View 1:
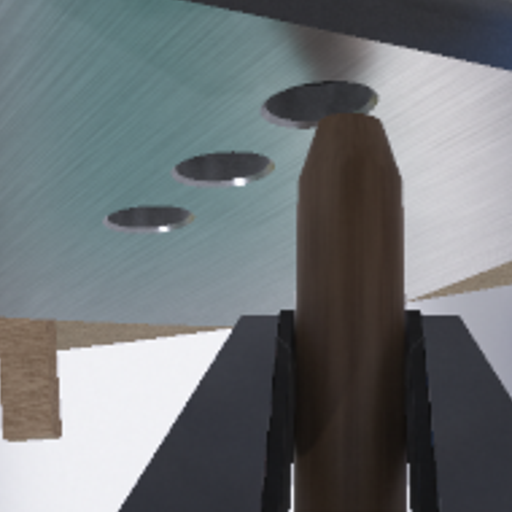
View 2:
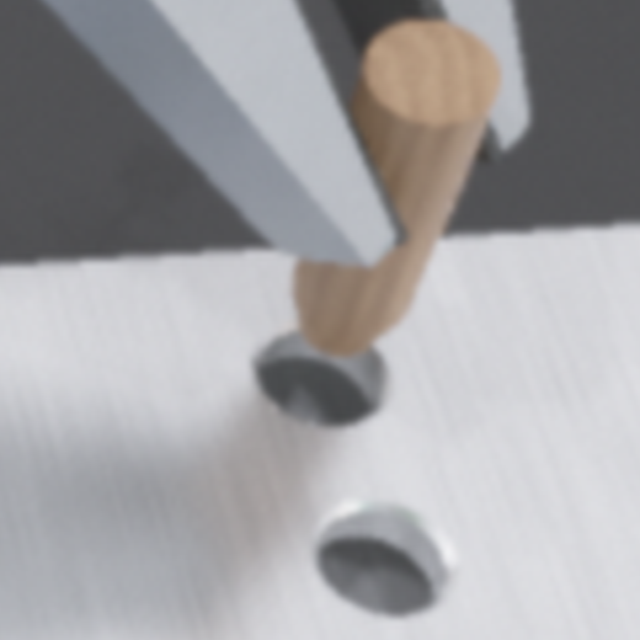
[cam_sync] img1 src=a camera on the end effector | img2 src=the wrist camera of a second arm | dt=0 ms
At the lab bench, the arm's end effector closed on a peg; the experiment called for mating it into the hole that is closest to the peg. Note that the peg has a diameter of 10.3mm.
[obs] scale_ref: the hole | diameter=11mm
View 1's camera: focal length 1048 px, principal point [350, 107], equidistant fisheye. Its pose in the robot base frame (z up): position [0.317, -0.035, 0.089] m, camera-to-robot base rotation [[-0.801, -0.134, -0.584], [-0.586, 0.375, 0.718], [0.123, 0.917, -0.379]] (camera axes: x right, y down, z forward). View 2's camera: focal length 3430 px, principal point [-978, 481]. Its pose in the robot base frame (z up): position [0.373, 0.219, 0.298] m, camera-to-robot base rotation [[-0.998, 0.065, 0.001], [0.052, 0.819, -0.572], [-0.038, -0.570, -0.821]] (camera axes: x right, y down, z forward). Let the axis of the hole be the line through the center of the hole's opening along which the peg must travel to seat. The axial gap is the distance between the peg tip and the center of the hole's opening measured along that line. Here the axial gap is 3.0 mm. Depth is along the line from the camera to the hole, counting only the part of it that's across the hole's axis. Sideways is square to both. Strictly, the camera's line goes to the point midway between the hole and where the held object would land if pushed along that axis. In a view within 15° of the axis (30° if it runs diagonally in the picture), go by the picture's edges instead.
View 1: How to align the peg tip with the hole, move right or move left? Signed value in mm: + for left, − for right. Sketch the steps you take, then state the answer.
Tip at [350, 124], hole at [319, 106]
Gap along the axis ≈ 3.0 mm
Pushed straight in, it lands at [346, 97]
Its miss has a component of 27.8 px right
Scale that way ≈ 9.91 px/mm
Offset = 27.8 / 9.91 = 2.8 mm
=> 2.8

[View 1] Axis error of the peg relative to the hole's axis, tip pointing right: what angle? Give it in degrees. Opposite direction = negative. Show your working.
Tip at [350, 124]
30 mm back along its center line: [350, 430]
If it were straight, that would be at [390, 427]
The difference has a component of 40.6 px left
At about 10.96 px/mm, that's 40.6 / 10.96 = 3.7 mm
Its tail end leans asin(3.7 / 30) = 7° that way, so its tip points right
=> 7

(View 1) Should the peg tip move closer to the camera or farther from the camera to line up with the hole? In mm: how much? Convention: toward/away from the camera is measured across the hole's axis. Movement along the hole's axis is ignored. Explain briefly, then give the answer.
View 1: tip at [350, 124], hole at [319, 106]
View 2: tip at [337, 326], hole at [321, 373]
Let g be the gap along the axis, d the offset away from view 1's camera, and s the offset to the right in view 1
s ≈ 2.8 mm
In view 1 it looks 2.2 mm out along the axis: 0.92 g + 0.38 d - 0.01 s = 2.2
In view 2 it looks -0.5 mm across the axis (right is positive): 0.95 d + 0.32 s = -0.5
Solving: g = 3.0 mm, d = -1.5 mm
=> farther, 1.5 mm

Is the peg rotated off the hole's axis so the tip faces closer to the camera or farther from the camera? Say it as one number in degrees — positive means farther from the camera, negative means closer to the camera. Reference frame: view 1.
0

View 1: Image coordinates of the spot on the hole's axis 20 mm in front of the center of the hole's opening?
[343, 298]

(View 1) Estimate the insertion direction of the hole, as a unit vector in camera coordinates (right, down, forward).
[-0.12, -0.92, 0.38]

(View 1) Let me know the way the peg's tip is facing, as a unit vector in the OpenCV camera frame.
[0.00, -0.93, 0.38]

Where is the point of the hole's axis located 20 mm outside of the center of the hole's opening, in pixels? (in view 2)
[386, 231]

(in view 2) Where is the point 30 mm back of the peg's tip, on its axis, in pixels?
[411, 129]

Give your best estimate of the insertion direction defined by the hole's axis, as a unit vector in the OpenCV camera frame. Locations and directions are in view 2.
[0.04, 0.57, 0.82]

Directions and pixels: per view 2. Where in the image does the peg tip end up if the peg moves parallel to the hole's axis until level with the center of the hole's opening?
[328, 346]

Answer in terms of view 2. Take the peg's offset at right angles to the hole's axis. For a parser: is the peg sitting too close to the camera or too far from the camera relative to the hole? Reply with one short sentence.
It is too far from the camera.
